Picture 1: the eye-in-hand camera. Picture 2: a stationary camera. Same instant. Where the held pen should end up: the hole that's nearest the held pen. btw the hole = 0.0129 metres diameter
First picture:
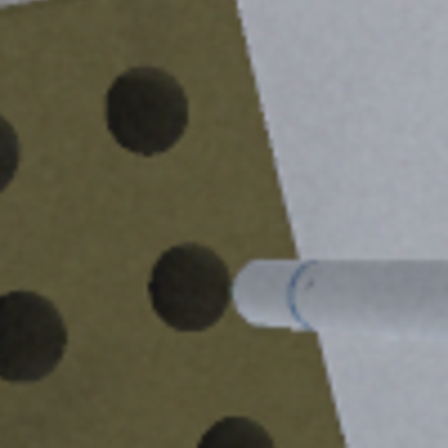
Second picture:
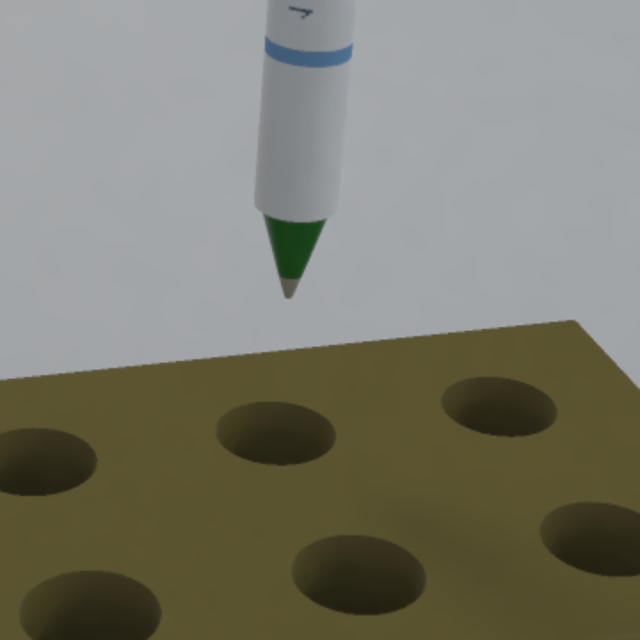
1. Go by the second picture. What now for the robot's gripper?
It's lined up and straight, so guide it straight in.

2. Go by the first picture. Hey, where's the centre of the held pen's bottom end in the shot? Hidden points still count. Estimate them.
(231, 290)

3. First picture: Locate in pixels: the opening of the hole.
(190, 287)

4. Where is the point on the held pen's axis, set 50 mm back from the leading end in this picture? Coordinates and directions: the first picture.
(420, 299)

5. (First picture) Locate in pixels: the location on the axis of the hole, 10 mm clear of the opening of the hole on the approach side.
(217, 288)

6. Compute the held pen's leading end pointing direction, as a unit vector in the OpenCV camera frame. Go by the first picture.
[-0.52, 0.07, 0.85]

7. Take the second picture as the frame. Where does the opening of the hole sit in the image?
(275, 432)

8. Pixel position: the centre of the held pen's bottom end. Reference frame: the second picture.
(288, 296)

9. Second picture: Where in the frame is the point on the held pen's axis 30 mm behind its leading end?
(311, 16)

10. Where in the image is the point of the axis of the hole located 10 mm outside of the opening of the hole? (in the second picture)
(281, 350)

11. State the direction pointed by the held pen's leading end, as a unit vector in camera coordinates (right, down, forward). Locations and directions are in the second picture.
[-0.07, 0.90, 0.44]

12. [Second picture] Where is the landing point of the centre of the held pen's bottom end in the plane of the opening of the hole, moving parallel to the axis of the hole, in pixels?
(278, 437)

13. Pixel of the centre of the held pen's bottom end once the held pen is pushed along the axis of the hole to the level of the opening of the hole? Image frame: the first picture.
(184, 289)
